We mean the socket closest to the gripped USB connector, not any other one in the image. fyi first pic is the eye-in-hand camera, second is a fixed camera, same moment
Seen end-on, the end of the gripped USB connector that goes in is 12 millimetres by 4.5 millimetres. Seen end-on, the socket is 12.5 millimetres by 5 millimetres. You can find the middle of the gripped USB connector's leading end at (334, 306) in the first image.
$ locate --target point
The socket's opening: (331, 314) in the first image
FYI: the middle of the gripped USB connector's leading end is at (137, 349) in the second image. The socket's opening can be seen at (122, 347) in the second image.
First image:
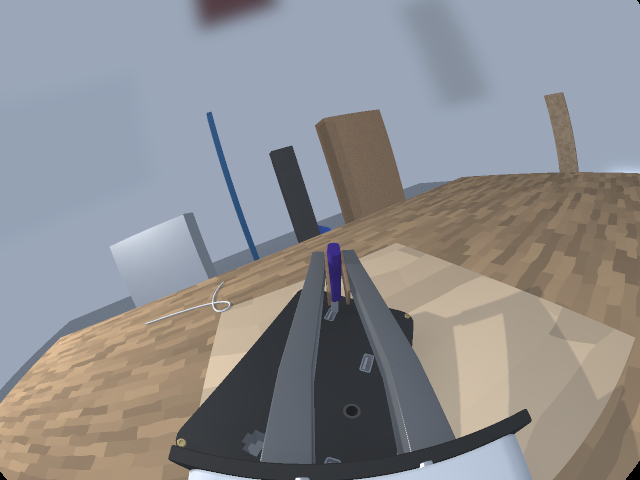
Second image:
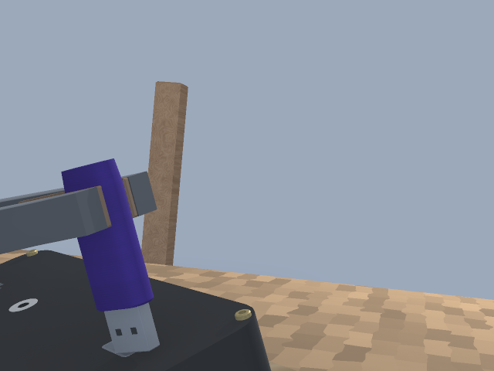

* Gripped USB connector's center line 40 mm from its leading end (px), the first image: (334, 261)
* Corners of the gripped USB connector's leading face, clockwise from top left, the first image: (330, 301), (336, 300), (338, 312), (332, 312)
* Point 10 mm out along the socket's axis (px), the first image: (333, 303)
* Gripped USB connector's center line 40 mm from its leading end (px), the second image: (96, 199)
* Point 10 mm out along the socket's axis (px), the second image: (111, 312)
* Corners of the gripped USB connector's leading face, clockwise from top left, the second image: (115, 354), (126, 348), (160, 345), (149, 351)
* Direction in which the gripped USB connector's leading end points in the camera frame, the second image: [0.25, 0.96, 0.08]
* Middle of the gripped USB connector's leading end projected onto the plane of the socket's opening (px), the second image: (138, 352)
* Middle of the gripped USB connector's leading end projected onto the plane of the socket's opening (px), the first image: (334, 307)
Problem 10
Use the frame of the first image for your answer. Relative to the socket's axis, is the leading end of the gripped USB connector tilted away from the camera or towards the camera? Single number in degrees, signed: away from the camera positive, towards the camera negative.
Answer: 6
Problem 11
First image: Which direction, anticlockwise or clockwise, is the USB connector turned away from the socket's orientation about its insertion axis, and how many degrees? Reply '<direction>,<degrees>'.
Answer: anticlockwise,22
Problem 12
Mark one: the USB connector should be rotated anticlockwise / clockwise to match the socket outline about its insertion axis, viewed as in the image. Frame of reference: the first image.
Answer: clockwise
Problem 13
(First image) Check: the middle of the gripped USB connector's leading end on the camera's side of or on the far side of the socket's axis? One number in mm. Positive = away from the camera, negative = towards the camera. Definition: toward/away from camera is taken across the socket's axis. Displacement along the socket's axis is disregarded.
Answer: 8.2
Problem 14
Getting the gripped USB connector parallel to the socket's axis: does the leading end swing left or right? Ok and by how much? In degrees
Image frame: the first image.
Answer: Left, 7°
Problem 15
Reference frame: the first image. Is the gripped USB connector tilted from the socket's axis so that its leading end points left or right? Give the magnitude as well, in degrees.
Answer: Right, 7°
